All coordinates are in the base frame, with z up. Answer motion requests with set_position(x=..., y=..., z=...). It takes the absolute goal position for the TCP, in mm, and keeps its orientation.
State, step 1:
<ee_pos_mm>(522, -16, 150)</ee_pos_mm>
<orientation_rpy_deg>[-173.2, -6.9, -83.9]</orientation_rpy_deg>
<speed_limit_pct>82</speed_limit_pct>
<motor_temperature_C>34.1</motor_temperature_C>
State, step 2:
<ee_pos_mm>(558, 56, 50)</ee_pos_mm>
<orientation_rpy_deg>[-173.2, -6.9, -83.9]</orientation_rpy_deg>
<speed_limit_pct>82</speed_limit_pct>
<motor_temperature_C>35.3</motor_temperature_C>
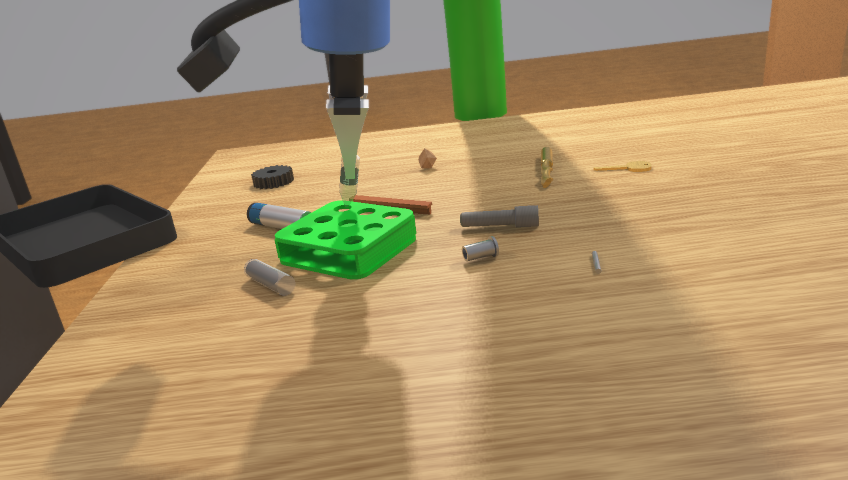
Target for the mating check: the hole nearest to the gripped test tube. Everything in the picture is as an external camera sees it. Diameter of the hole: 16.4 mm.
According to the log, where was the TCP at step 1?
(522, -16, 150)
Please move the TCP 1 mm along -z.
set_position(x=558, y=56, z=49)
